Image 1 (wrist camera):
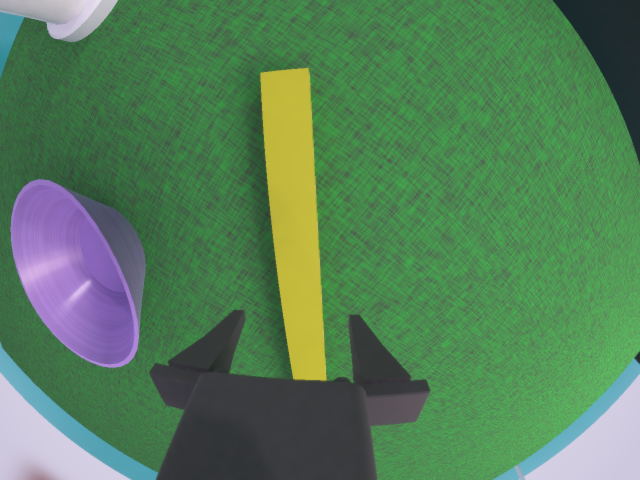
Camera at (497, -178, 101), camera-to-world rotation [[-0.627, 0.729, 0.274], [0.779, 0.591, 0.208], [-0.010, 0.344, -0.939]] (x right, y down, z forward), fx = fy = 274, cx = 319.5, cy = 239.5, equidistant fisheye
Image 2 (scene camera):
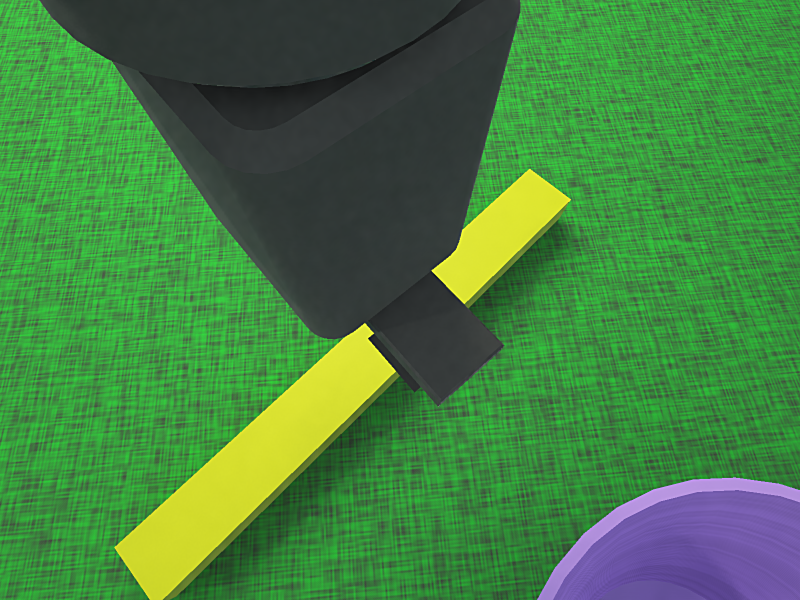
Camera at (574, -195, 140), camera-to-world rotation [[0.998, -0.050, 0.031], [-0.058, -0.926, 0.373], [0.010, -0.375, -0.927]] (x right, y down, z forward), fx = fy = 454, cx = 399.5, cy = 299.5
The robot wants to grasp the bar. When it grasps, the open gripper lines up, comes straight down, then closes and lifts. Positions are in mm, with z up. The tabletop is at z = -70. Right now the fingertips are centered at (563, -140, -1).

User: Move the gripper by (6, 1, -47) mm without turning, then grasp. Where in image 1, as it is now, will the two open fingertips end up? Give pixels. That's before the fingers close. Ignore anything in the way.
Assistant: (260, 277) and (337, 280)

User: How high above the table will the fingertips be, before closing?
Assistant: 22 mm

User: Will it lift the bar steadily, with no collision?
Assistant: No.
